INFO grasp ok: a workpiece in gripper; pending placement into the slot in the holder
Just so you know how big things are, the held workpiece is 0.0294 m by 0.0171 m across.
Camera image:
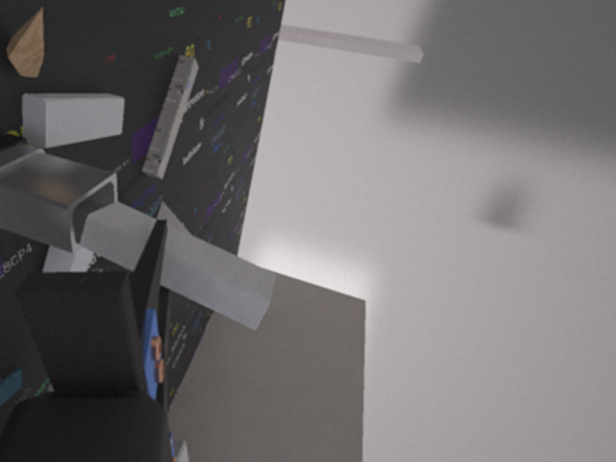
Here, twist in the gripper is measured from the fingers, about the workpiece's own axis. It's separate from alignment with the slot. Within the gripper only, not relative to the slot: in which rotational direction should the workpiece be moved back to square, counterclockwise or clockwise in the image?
Counterclockwise
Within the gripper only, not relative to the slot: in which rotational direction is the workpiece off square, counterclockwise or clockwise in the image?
Clockwise
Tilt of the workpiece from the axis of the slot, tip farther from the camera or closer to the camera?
closer
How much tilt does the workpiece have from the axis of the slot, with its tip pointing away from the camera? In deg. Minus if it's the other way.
-6.3
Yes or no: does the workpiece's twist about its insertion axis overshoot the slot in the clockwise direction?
Yes
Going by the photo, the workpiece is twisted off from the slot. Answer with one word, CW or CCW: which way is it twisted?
CW
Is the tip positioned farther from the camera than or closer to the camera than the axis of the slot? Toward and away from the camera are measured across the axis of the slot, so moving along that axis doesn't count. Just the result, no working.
closer
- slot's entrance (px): [95, 211]
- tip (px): [99, 222]
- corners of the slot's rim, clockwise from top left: [71, 209], [113, 178], [115, 214], [75, 248]
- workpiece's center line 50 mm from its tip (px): [193, 266]
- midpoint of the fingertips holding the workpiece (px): [165, 247]
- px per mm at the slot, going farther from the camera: 1.0
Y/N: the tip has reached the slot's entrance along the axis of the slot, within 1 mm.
no
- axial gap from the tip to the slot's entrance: 7 mm
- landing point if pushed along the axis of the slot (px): [86, 218]
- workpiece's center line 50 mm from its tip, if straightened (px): [196, 253]
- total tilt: 9.5°
